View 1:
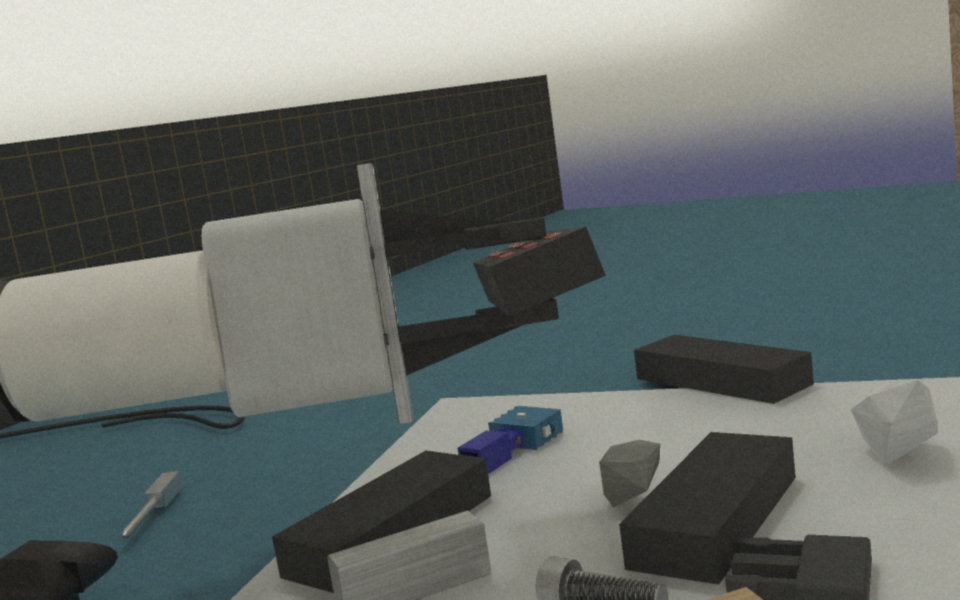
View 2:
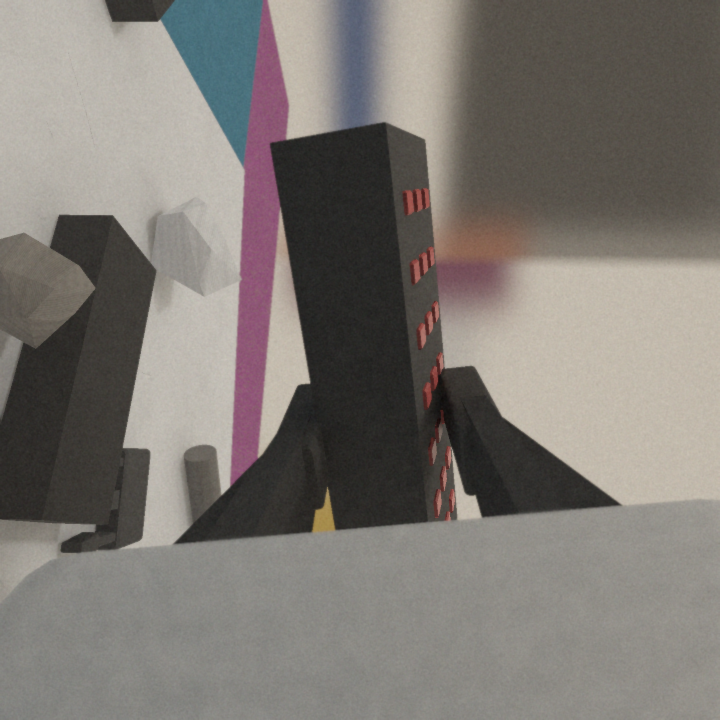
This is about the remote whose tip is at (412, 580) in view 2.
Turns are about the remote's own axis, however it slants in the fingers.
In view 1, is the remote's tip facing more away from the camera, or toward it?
toward
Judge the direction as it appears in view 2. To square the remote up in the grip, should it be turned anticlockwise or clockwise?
anticlockwise
